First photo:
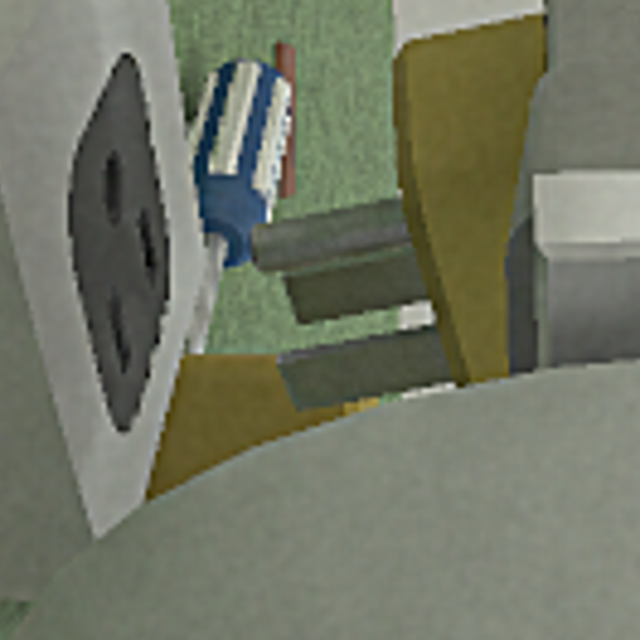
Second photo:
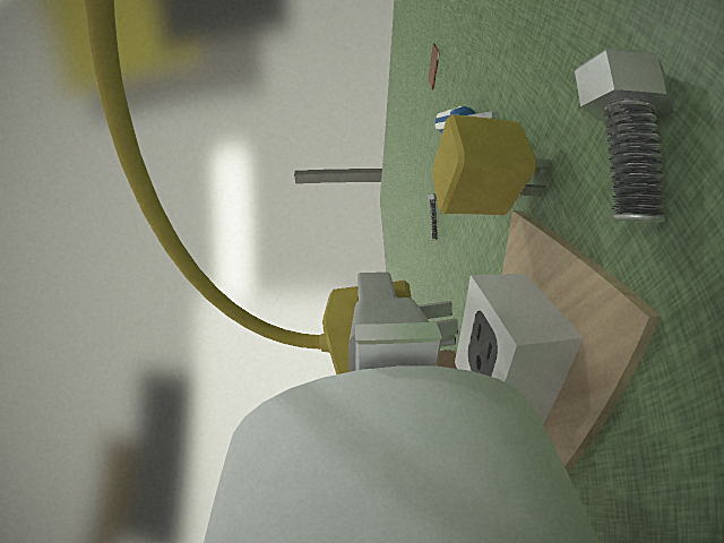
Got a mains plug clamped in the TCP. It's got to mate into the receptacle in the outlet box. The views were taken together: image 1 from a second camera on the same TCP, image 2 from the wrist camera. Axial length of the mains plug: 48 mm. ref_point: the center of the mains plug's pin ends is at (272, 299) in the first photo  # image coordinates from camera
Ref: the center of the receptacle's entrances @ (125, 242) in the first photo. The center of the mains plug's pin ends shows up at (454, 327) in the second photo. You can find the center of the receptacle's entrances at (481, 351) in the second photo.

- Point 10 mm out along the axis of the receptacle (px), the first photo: (234, 244)
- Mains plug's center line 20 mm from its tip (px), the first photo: (479, 258)
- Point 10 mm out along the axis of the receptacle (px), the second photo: (458, 353)
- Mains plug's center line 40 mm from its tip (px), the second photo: (355, 339)
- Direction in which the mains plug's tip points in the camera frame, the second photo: [0.98, -0.13, -0.12]
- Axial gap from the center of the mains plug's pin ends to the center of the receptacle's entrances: 11.7 mm
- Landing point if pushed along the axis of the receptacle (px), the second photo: (482, 325)
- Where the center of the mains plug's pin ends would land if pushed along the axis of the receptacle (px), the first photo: (152, 297)

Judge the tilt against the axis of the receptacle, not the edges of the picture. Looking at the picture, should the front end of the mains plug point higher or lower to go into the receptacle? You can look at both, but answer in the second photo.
lower

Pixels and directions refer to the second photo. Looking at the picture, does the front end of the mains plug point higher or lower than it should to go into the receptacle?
higher

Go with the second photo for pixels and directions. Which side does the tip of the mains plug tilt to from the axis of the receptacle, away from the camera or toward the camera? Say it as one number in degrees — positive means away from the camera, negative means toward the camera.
-10

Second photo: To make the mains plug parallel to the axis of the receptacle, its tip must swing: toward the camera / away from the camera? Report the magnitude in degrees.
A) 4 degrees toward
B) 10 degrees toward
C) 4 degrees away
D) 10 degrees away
D

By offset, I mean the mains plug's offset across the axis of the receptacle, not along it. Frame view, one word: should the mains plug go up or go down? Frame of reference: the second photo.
down

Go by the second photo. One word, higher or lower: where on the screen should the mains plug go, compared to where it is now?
lower

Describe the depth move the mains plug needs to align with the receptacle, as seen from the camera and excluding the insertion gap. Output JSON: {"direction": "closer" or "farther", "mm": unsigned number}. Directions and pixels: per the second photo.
{"direction": "farther", "mm": 2.6}

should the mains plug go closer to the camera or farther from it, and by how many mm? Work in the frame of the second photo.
farther from the camera, 2.6 mm
